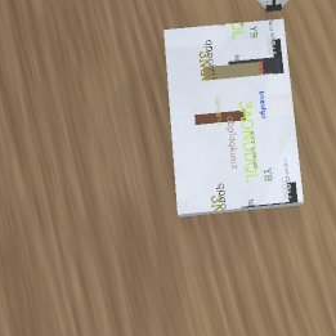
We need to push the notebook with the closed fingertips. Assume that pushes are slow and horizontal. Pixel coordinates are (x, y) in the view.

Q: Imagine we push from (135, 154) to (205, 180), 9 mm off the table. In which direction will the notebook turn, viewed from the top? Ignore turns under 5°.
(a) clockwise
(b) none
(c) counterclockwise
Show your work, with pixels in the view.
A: In the view, it goes mostly right.
The center of mass is at (232, 116).
The push's line passes below the center of mass.
Pushing right, below the center of mass, turns it counterclockwise.
Answer: c
